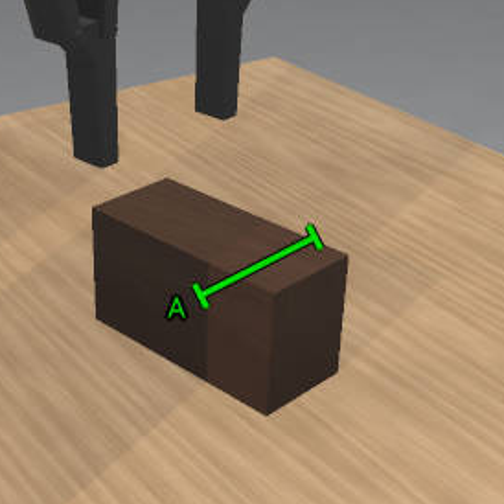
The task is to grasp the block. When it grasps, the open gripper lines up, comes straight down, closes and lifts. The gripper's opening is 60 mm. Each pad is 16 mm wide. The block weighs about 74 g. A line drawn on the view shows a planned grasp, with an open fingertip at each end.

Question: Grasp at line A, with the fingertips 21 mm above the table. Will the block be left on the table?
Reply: Yes.
